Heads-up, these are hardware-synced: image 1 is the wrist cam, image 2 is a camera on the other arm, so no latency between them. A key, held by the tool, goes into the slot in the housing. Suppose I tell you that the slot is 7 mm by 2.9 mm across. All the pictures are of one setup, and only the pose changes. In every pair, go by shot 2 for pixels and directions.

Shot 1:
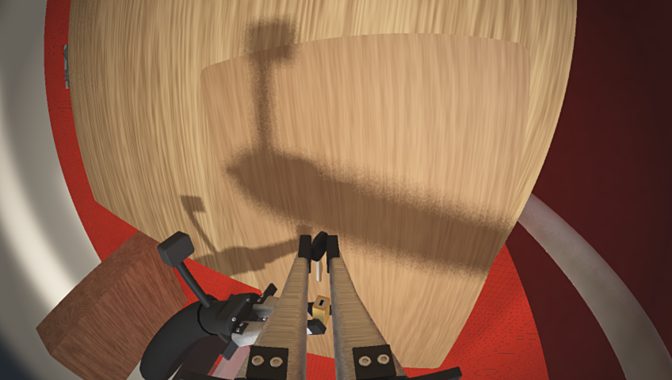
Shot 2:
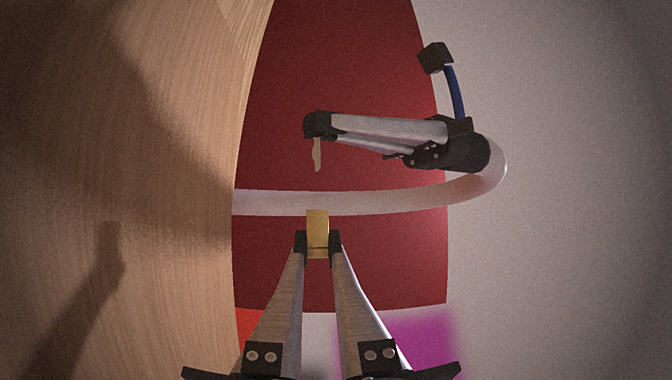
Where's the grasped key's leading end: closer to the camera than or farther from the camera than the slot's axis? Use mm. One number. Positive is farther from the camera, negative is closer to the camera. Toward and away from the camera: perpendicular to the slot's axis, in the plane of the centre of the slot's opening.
-2.2

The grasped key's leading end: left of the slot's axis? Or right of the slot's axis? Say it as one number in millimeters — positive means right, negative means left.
-0.7

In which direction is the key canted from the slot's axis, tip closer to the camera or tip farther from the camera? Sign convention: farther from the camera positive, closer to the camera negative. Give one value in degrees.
1

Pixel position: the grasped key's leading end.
(316, 171)

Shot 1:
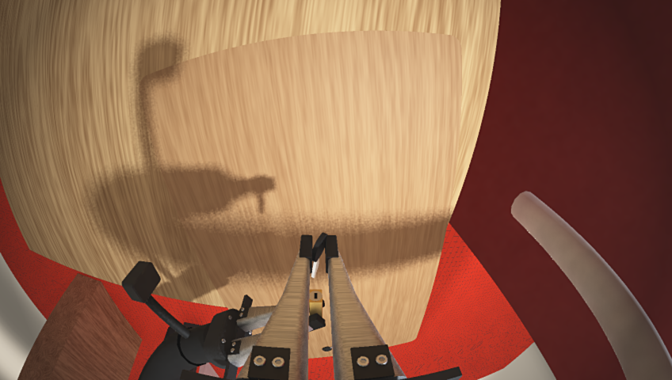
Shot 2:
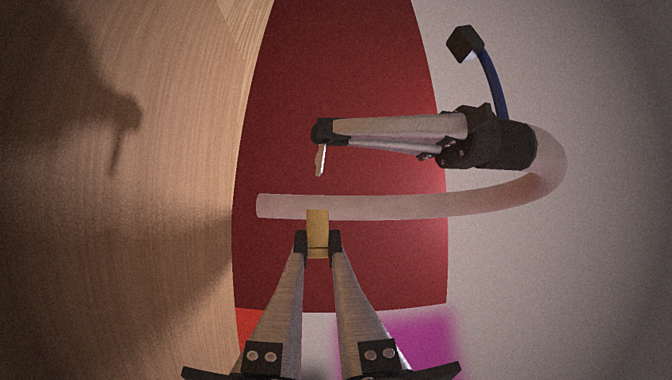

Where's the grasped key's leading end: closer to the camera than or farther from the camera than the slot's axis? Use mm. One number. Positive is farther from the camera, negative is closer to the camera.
-1.3

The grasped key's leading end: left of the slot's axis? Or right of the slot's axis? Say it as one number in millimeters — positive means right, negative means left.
-0.3

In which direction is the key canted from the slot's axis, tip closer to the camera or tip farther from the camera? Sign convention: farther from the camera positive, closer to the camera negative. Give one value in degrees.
-8

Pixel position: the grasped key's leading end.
(317, 176)

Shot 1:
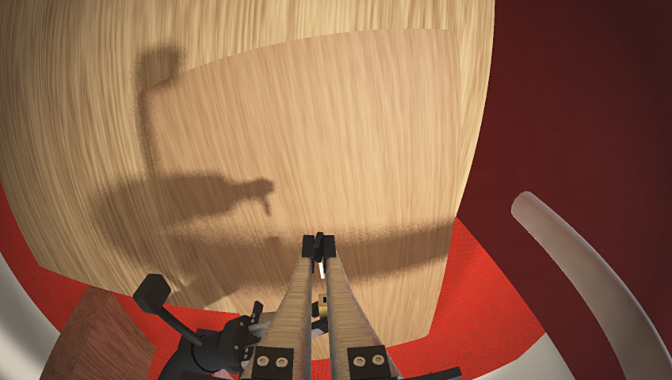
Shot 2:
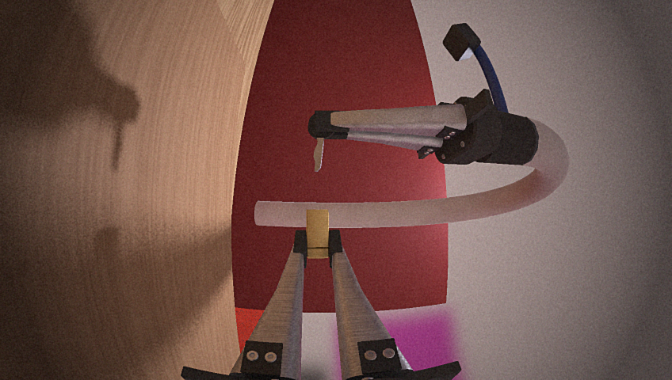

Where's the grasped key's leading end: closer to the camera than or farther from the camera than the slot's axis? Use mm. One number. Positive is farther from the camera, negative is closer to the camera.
0.6

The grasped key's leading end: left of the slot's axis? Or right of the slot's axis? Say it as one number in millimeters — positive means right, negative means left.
-1.1

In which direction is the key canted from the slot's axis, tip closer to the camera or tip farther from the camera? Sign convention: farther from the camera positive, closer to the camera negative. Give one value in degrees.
2

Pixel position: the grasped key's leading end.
(315, 171)

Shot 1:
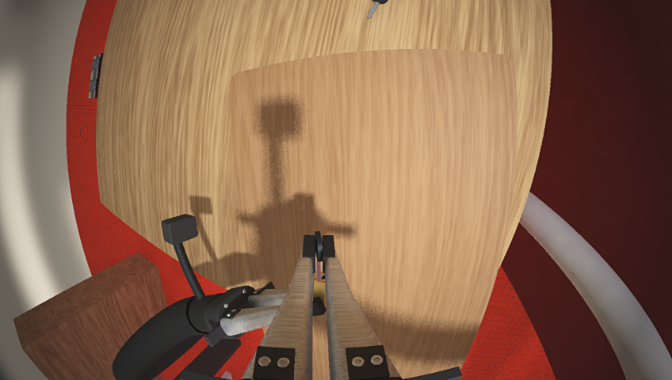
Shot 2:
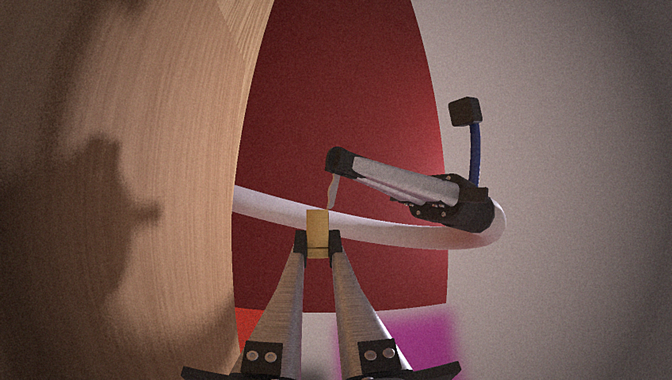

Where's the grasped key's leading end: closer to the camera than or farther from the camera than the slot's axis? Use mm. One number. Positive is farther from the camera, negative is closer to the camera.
-1.2

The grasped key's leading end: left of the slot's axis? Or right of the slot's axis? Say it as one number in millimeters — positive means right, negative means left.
8.2

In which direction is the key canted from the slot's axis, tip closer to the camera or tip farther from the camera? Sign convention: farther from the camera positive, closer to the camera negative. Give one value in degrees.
-1

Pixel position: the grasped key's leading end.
(328, 208)

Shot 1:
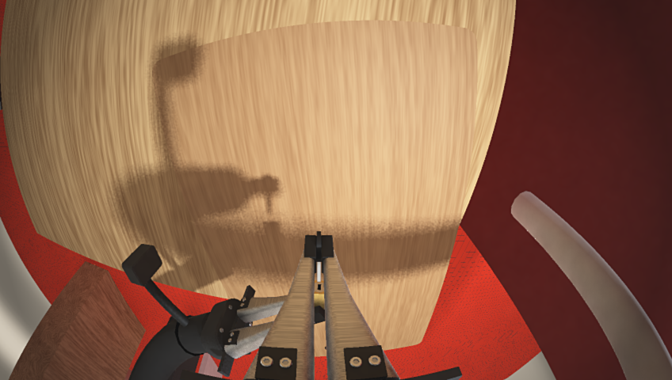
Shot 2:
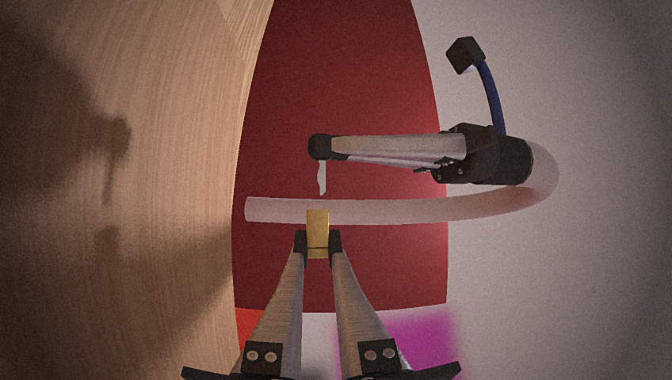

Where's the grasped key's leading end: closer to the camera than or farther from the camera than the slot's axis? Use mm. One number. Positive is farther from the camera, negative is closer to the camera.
-0.2

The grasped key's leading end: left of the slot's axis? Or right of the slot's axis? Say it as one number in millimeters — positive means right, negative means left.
2.9

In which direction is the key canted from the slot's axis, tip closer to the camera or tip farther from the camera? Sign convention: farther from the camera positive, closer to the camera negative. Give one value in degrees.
1

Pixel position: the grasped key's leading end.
(321, 195)

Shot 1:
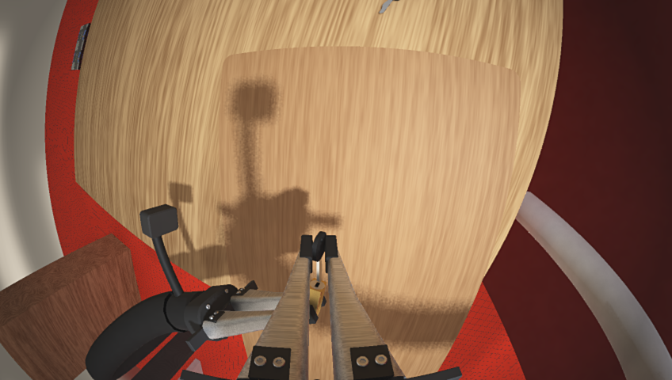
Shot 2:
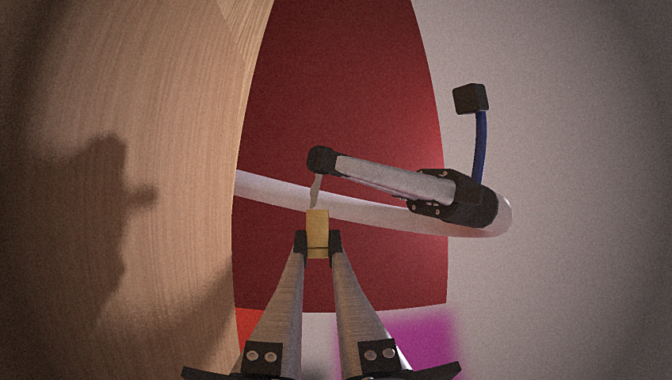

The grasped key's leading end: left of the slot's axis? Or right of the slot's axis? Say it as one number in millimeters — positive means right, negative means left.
-5.1

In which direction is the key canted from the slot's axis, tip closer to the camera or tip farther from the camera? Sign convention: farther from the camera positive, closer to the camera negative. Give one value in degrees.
7

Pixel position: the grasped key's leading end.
(310, 208)
